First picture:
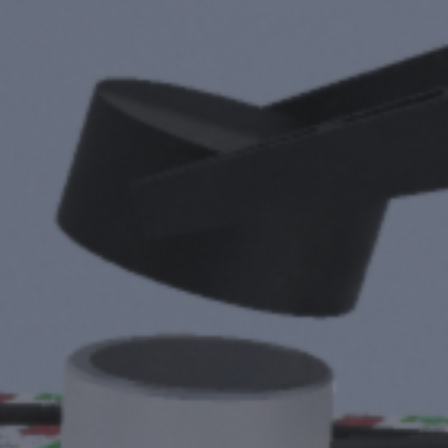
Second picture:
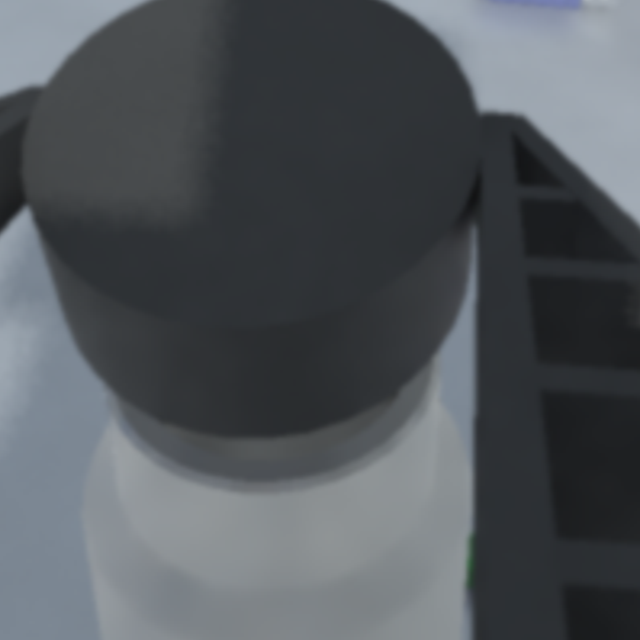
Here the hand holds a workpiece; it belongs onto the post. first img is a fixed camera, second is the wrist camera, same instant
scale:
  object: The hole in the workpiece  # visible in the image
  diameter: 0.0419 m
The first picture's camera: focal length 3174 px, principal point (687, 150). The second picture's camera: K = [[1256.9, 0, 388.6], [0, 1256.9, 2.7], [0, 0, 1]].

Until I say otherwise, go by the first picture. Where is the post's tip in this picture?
(200, 363)

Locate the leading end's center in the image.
(206, 261)

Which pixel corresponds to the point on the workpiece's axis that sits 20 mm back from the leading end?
(245, 136)

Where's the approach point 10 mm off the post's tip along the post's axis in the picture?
(204, 298)

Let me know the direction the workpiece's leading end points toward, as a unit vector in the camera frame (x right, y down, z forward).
[-0.31, 0.94, 0.14]

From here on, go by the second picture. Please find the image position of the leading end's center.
(267, 248)

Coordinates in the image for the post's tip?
(273, 348)

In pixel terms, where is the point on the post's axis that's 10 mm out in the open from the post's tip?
(271, 286)

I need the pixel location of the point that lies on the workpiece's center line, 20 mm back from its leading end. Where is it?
(254, 134)

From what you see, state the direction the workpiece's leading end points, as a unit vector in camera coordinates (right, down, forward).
[0.00, 0.72, 0.69]

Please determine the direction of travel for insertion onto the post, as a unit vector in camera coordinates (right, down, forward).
[-0.02, 0.86, 0.50]

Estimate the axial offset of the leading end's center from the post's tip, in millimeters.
15.7 mm

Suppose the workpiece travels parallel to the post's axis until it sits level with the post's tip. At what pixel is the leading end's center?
(271, 348)

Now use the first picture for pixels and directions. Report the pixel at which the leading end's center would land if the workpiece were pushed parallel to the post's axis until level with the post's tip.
(200, 363)

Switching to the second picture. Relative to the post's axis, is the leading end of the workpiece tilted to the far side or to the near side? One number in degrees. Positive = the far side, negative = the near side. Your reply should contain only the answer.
13
